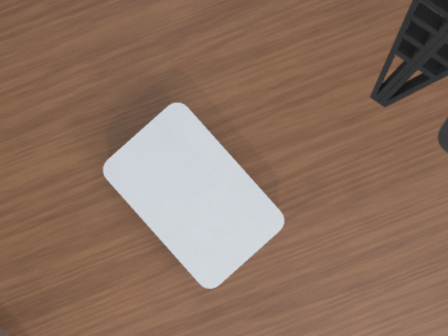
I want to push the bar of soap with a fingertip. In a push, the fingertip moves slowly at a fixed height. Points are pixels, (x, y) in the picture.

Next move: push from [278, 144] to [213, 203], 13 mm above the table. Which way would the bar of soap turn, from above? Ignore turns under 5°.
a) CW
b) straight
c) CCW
a
